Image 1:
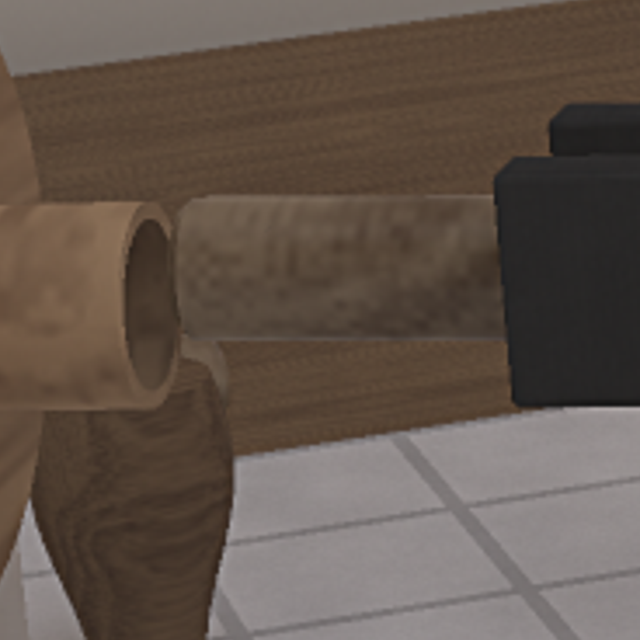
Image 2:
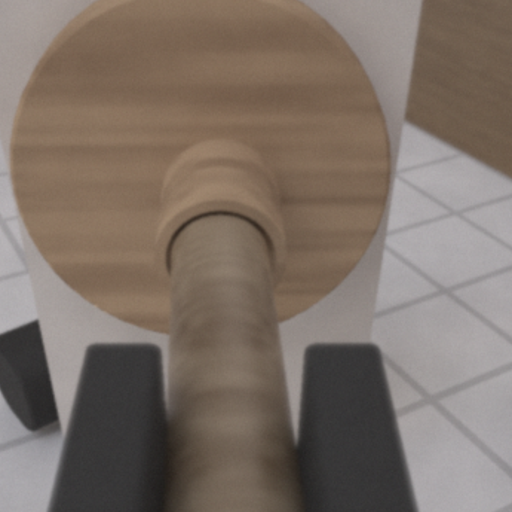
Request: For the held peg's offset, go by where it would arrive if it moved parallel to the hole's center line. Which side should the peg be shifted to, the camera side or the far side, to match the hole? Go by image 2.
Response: The far side, 4 mm.

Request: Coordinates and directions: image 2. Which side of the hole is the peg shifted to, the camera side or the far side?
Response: The camera side, 4 mm.

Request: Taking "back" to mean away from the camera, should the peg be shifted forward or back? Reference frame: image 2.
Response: back

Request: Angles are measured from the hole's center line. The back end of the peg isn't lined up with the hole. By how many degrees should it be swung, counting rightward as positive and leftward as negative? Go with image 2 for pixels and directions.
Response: -2°

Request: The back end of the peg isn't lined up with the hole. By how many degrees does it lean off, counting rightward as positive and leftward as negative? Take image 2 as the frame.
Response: +2°

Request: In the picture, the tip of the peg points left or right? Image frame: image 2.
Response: left
